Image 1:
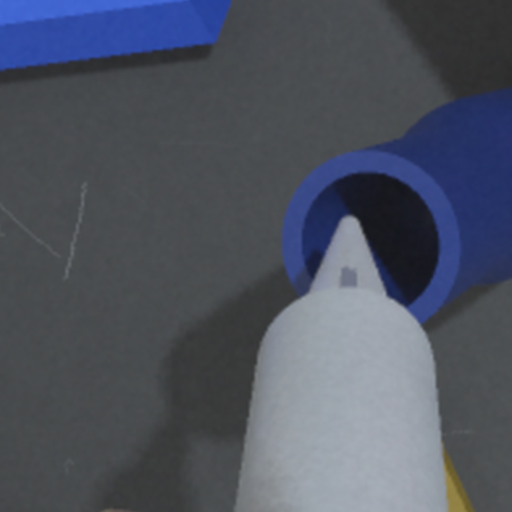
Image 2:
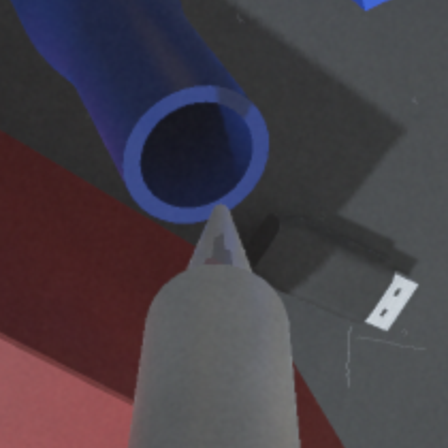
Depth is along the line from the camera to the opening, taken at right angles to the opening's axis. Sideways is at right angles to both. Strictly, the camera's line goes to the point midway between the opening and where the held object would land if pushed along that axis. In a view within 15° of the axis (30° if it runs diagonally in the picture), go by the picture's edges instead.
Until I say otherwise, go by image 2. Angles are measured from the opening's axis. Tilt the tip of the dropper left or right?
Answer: Left
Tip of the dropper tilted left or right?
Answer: Right
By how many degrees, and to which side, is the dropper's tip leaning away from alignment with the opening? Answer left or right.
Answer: 11 degrees, right
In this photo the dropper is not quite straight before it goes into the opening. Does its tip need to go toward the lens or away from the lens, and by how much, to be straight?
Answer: Toward the lens, 17°
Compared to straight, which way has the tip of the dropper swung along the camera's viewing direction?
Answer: Away from the camera
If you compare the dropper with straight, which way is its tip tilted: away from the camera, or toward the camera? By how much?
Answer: Away from the camera, 17 degrees
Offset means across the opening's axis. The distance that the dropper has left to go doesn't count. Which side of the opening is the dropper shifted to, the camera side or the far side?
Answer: The far side, 3 mm.
